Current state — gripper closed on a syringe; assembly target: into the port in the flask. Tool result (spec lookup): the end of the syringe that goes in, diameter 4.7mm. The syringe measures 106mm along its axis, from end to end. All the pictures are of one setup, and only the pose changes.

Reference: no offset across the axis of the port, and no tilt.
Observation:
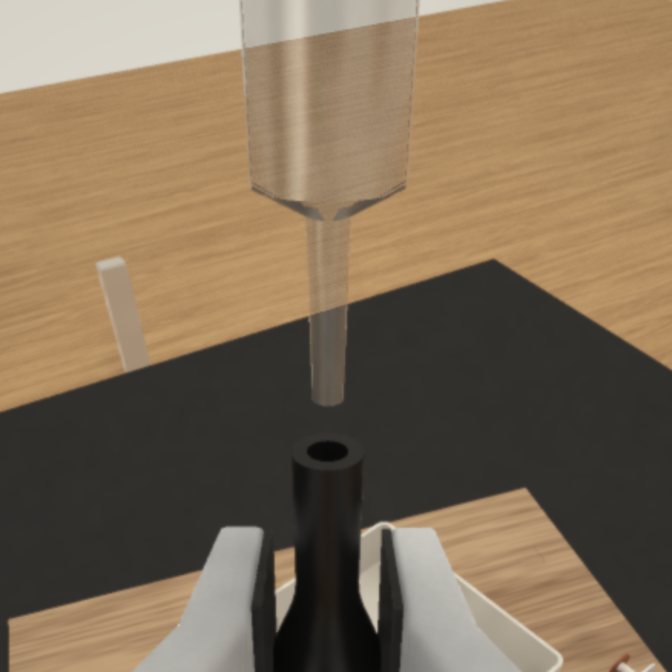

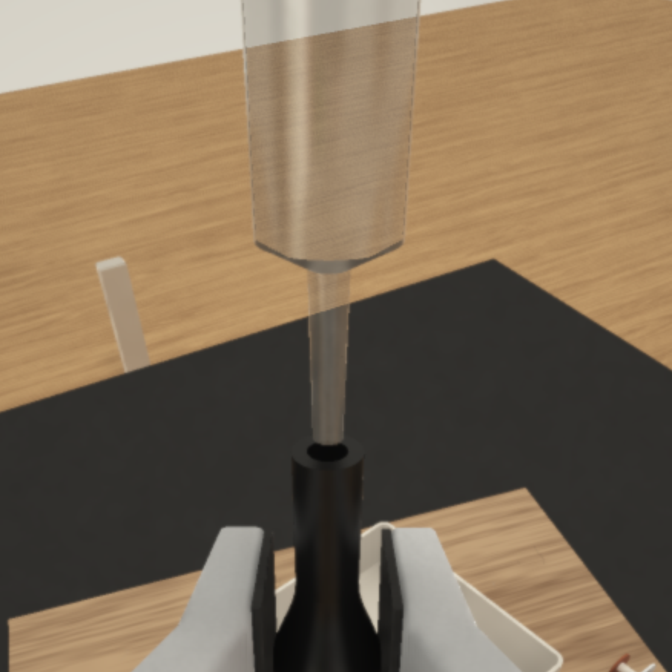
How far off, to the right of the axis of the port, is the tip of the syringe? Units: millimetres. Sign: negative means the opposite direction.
0.0
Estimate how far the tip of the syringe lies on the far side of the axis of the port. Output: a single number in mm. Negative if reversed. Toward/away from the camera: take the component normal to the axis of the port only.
0.0
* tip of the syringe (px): (327, 437)
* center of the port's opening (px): (327, 451)
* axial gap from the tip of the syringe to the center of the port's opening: 2.0 mm
